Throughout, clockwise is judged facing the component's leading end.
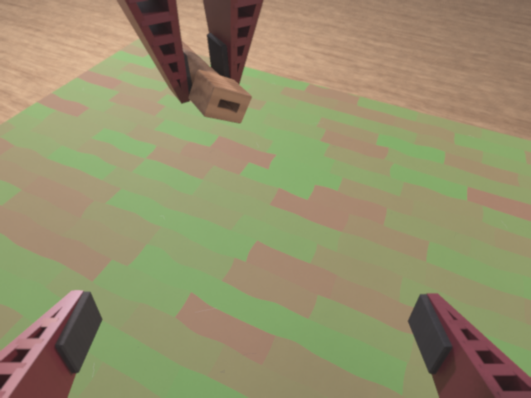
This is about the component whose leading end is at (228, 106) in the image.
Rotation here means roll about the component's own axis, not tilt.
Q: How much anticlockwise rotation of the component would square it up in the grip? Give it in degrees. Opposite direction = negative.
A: 29.1
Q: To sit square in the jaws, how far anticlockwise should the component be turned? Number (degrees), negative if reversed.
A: 29.1
